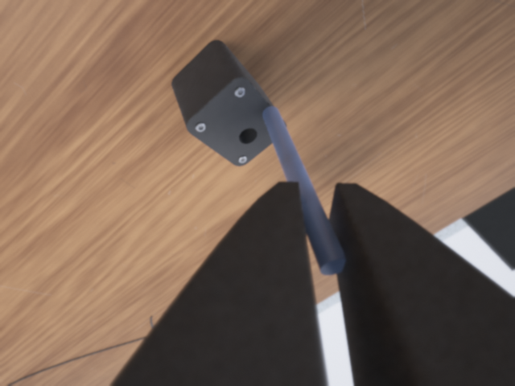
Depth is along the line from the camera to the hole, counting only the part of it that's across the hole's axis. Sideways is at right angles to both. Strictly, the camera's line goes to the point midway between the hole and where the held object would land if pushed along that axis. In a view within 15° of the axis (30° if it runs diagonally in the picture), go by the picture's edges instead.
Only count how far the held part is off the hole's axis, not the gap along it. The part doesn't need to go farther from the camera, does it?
Yes, it does.
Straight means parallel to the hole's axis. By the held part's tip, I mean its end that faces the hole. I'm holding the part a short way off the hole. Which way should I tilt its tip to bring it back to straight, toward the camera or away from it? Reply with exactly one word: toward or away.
toward
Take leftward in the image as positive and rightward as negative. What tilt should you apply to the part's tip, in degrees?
7°
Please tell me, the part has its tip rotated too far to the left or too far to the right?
Too far to the right.
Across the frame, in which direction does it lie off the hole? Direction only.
right
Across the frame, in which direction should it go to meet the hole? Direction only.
left
